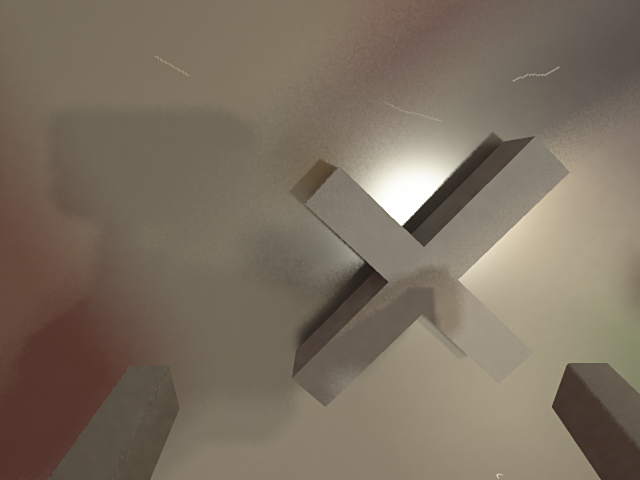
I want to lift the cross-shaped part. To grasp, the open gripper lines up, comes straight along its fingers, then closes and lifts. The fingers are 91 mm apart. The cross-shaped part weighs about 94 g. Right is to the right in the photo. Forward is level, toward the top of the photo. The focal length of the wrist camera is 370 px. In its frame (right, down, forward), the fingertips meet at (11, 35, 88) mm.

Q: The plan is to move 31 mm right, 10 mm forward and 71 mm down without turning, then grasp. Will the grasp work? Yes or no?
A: Yes

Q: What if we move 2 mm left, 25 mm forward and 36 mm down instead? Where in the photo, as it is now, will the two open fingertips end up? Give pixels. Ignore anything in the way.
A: (208, 252) and (491, 250)
